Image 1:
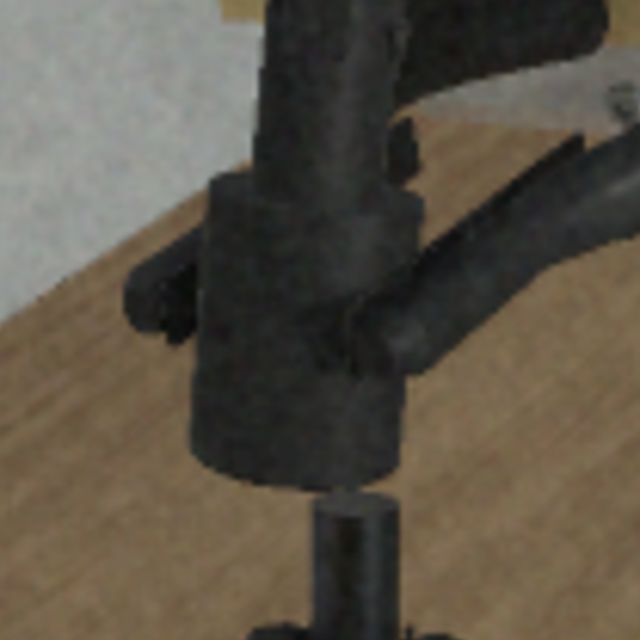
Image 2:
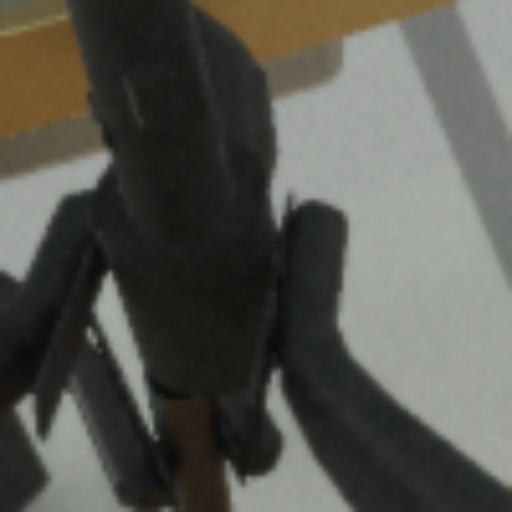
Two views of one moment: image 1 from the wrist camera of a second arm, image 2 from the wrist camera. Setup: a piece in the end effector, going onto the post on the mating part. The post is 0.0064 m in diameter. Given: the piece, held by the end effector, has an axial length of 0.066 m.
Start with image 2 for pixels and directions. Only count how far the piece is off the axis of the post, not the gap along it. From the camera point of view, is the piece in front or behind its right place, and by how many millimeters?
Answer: Behind, 1.5 mm
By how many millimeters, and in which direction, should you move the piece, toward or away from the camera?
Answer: 1.5 mm toward the camera
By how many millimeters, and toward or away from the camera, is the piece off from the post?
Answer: 1.5 mm away from the camera.
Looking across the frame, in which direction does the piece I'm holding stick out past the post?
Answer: To the right.
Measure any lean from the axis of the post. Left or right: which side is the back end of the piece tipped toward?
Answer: Left
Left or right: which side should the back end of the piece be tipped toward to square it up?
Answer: Right
